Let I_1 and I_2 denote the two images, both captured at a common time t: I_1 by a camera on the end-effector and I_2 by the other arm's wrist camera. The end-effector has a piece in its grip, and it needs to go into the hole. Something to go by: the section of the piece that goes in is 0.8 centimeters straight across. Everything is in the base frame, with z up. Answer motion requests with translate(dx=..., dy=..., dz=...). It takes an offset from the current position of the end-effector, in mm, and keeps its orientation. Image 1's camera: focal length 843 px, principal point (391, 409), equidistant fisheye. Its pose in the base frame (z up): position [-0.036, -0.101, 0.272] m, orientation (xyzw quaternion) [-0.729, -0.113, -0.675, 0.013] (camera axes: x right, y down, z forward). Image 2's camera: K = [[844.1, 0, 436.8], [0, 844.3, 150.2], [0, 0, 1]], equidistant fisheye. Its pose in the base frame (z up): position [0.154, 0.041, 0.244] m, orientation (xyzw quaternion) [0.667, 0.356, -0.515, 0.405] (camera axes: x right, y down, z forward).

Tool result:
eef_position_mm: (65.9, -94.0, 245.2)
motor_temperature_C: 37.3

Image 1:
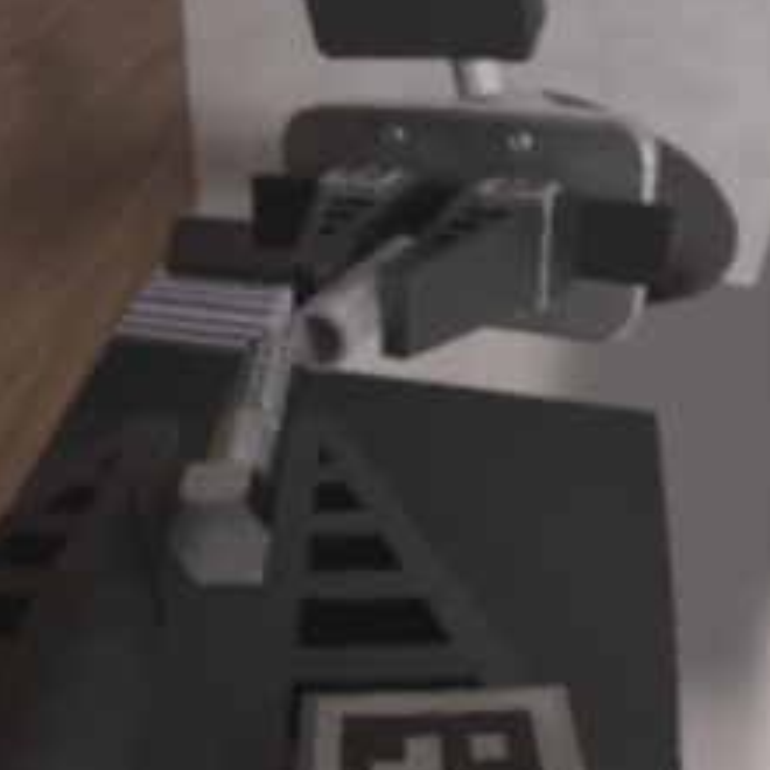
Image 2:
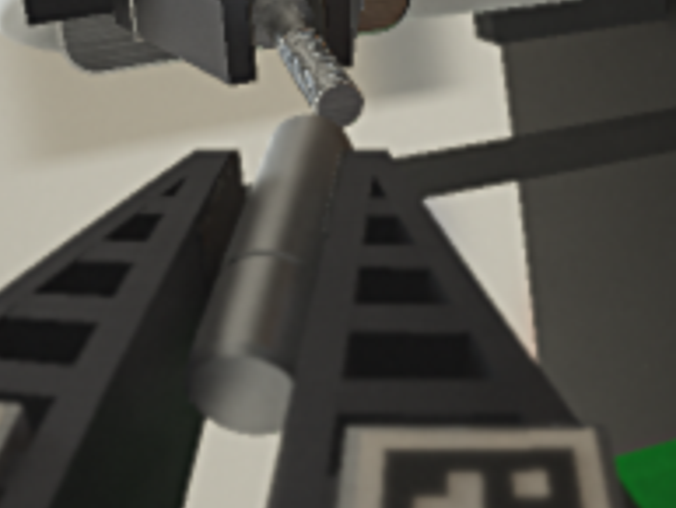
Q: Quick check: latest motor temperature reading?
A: 37.3 C
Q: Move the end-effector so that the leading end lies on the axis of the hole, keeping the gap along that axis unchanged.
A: translate(dx=0.5, dy=-1.6, dz=3.0)
